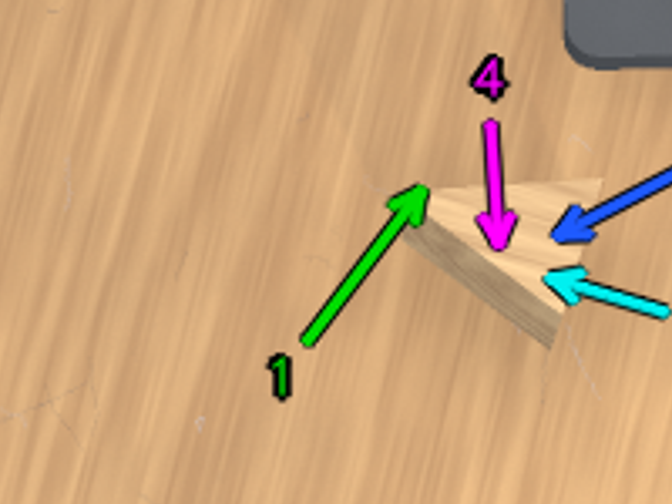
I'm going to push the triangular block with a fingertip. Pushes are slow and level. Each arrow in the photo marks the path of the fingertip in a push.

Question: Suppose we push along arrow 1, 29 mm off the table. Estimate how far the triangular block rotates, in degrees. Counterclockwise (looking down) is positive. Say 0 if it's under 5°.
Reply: -19
